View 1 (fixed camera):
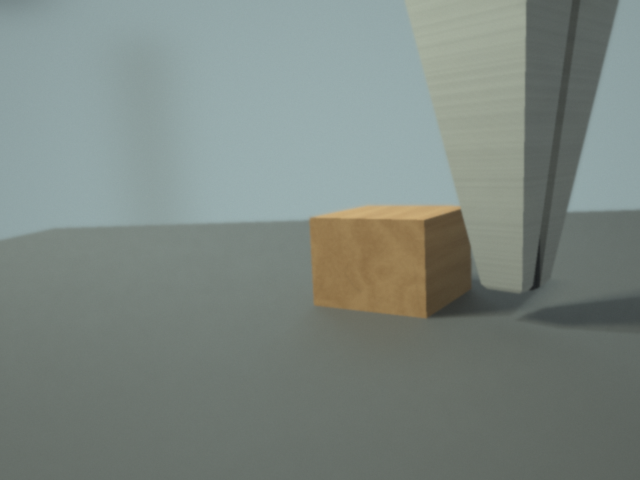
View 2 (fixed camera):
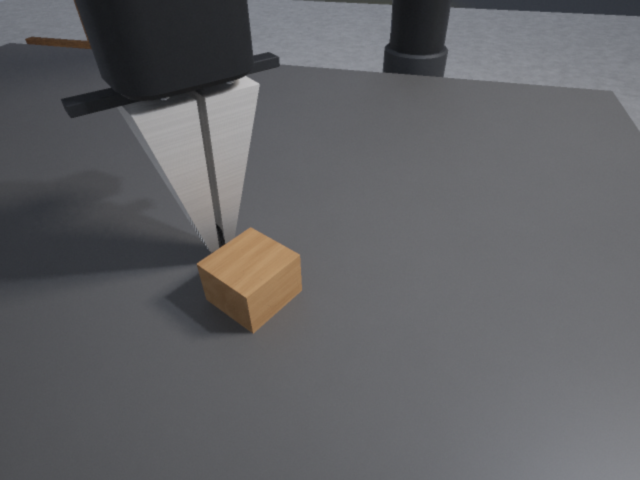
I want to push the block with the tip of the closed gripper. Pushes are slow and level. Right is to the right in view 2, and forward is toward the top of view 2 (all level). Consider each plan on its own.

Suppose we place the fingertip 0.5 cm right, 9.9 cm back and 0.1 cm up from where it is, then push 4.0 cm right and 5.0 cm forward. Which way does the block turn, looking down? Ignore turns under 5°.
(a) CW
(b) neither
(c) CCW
c

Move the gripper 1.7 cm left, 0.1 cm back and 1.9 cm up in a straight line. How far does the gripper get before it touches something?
All the way

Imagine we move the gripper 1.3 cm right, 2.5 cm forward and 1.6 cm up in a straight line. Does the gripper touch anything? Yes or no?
No

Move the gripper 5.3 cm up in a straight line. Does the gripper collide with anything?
No.
